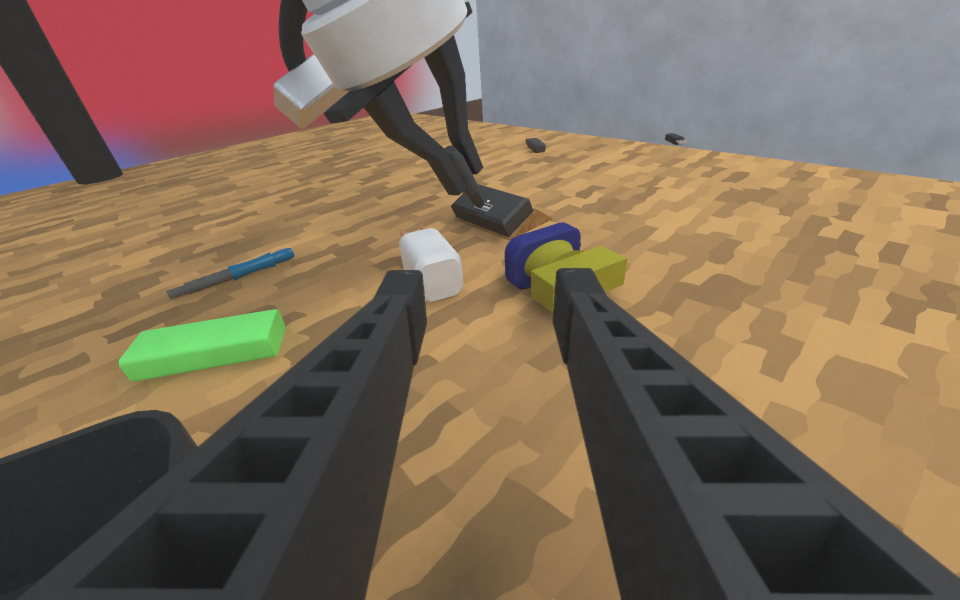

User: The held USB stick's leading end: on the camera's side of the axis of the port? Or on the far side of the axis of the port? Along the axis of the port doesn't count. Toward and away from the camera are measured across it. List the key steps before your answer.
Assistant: Leading end at (478, 203), port at (483, 206)
Gap along the axis ≈ 5.4 mm
Pushed straight in, it lands at (481, 209)
Its miss has a component of 1.9 px towards the camera
Scale that way ≈ 0.84 px/mm
Offset = 1.9 / 0.84 = 2.3 mm
So: camera's side
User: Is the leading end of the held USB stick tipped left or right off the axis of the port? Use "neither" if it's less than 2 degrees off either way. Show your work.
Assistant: Leading end at (478, 203)
30 mm back along its center line: (459, 168)
If it were straight, that would be at (461, 167)
The difference has a component of 2.5 px left
At about 1.58 px/mm, that's 2.5 / 1.58 = 1.6 mm
Its back end leans asin(1.6 / 30) = 3° that way, so its leading end points right
So: right
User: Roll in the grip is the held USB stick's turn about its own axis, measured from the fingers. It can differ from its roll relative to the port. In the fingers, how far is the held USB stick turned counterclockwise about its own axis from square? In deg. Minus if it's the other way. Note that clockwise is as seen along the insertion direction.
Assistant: -24
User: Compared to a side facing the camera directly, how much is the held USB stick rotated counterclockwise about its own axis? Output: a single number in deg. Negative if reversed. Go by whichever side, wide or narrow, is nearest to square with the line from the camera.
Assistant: 15
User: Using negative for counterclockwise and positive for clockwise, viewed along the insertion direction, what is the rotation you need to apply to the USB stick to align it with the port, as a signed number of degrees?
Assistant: -14°
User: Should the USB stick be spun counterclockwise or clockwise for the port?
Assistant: Counterclockwise
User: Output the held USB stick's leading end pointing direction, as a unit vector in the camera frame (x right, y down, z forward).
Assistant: [0.40, 0.58, 0.71]
